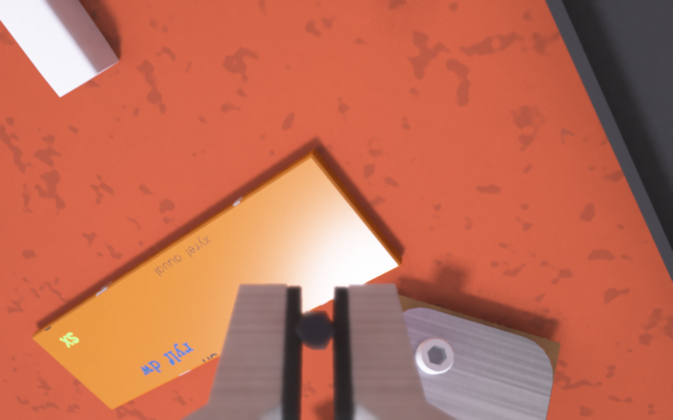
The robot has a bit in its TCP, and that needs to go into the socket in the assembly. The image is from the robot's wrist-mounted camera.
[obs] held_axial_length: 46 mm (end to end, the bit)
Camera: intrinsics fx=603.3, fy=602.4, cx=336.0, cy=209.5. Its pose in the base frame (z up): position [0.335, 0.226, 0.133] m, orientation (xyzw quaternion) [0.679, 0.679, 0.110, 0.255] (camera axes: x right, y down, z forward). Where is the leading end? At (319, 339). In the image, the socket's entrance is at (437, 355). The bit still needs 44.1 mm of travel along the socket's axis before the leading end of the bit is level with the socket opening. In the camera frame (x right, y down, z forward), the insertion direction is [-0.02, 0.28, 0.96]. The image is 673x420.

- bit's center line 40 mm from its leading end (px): (316, 330)
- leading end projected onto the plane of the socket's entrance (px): (319, 352)
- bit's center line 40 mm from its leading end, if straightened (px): (318, 313)

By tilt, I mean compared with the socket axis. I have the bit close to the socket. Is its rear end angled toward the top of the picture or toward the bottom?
Bottom

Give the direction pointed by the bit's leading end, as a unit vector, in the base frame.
[0.68, -0.20, -0.70]

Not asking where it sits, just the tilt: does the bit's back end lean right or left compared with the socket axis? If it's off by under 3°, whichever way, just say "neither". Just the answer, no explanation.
neither

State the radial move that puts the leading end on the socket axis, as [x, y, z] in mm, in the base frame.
[2.5, 28.8, -5.8]

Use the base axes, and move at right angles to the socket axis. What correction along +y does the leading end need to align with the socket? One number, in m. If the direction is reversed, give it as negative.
0.0288

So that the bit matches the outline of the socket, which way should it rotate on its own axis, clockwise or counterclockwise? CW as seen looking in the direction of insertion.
clockwise

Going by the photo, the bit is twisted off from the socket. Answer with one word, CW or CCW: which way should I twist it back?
CW

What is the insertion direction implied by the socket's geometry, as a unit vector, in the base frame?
[0.72, -0.20, -0.67]

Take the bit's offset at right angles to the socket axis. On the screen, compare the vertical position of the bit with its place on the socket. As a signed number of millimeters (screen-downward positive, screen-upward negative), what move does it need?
+0.6 mm

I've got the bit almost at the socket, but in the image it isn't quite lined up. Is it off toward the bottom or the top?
top

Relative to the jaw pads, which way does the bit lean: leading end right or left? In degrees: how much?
right, 1°
